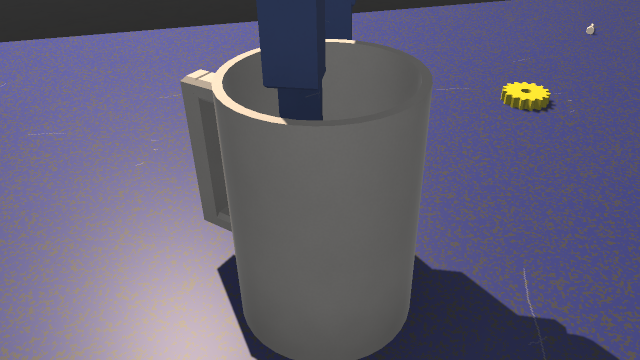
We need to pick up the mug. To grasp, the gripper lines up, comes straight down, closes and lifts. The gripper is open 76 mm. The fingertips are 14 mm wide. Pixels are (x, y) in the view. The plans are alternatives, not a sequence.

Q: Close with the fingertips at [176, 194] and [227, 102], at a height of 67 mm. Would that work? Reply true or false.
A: true

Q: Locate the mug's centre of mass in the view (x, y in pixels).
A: [311, 207]

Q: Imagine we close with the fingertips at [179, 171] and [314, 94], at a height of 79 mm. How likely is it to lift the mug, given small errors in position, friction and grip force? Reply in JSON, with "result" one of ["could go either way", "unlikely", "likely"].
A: {"result": "likely"}

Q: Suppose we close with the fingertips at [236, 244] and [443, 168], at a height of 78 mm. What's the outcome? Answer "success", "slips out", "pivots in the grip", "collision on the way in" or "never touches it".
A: slips out

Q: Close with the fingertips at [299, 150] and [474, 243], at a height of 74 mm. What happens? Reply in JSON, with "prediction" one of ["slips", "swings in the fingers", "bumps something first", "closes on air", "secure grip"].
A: {"prediction": "secure grip"}

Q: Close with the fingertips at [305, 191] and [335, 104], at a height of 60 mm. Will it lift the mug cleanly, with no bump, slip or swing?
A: Yes

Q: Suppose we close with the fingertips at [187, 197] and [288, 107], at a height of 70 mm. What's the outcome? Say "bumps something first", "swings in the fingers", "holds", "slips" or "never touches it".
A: holds

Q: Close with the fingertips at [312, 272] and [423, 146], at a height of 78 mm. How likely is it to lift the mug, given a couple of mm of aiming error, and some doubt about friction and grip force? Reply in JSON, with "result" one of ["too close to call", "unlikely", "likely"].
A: {"result": "unlikely"}

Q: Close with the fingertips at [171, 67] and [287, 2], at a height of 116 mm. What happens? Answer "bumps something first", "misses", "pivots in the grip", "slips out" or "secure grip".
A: misses

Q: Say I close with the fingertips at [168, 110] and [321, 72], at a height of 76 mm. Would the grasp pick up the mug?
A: No.

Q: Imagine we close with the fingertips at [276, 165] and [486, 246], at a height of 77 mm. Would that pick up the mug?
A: Yes.
